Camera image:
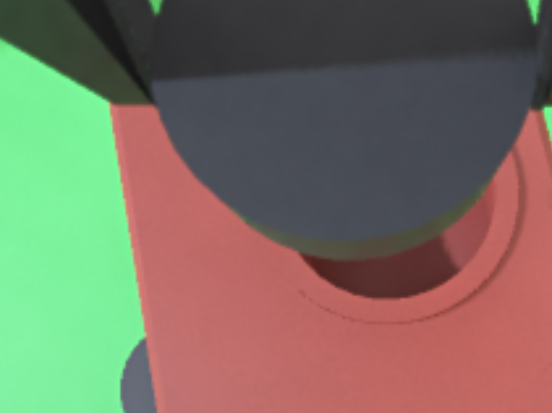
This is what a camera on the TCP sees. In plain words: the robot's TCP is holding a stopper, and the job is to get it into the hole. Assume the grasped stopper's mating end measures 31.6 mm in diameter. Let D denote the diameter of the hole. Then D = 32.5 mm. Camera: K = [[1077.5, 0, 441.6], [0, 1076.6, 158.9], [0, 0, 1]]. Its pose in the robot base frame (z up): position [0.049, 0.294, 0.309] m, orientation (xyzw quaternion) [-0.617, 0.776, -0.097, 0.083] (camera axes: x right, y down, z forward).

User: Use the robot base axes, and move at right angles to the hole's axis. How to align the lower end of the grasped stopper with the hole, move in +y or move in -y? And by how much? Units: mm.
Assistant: 1.8 mm -y
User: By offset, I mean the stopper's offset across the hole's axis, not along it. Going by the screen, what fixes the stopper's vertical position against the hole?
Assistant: Bring it higher
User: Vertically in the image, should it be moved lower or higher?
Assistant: Higher
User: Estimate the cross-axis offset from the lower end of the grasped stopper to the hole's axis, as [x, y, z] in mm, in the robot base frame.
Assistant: [4.0, -1.8, 0.0]
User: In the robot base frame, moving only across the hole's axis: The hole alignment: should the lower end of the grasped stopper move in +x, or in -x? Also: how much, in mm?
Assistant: 4.0 mm +x
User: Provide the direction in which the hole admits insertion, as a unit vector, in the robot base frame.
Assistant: [0.00, 0.00, -1.00]
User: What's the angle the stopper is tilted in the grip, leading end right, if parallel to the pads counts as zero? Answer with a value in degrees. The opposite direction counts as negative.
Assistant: -1.0
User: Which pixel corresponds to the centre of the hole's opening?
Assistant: (388, 192)
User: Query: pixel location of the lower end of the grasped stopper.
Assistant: (358, 143)
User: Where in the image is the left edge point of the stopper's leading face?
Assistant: (240, 142)
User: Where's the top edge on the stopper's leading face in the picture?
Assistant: (360, 34)
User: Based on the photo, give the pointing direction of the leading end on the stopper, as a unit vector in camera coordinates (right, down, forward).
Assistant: [-0.04, 0.27, 0.96]
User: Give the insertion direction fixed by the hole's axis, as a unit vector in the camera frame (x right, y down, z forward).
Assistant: [0.01, 0.25, 0.97]
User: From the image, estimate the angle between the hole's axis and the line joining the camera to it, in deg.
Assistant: 13.3
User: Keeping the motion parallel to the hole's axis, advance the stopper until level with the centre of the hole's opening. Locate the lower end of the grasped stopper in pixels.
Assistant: (382, 220)
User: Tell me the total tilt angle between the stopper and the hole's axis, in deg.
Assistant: 2.9
